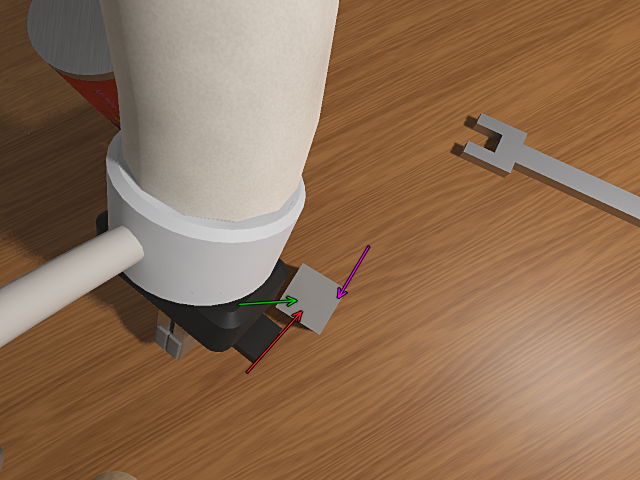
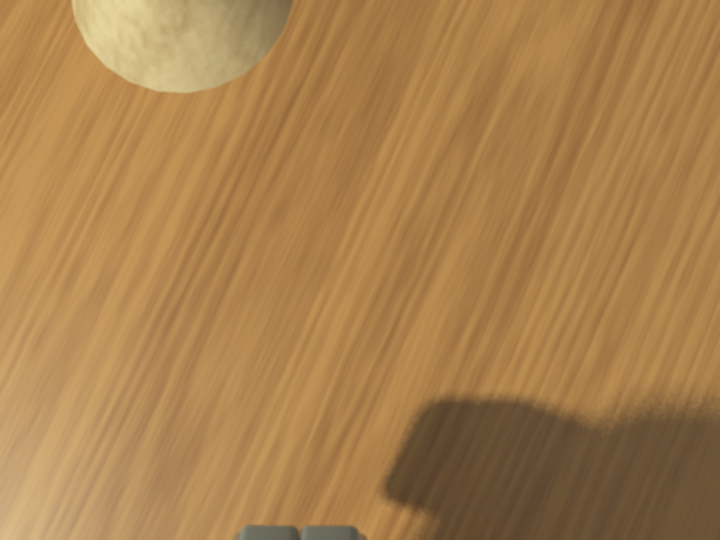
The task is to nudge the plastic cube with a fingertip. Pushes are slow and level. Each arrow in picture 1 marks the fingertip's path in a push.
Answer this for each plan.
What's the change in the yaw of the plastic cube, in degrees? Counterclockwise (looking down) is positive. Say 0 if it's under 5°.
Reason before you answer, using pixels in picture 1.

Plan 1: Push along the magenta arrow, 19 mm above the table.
Center of mass: [311, 299]
Path: [368, 246] to [338, 297]
Looking along the push, its line passes 15 mm left of the center of mass.
Pushing on the left turns it clockwise.
Answer: -18
